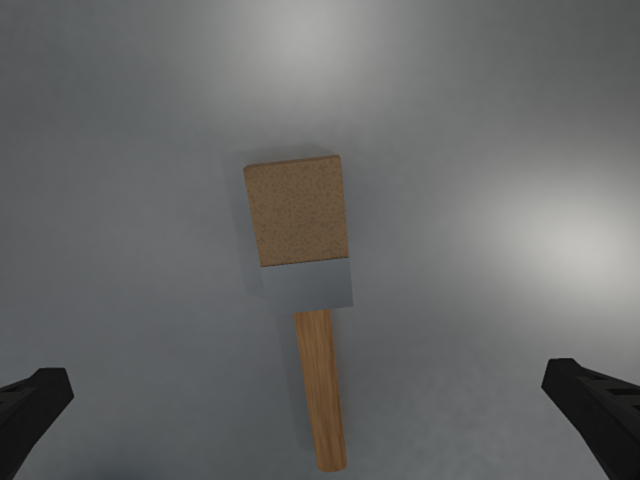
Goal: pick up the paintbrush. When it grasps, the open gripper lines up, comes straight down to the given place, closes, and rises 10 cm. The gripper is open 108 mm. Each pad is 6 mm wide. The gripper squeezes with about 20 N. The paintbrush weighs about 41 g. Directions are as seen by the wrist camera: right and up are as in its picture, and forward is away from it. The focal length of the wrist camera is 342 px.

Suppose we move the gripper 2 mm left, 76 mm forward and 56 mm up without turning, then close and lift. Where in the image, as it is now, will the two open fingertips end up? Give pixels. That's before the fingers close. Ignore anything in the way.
(190, 185) and (430, 184)

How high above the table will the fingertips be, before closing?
4 mm

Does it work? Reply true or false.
true
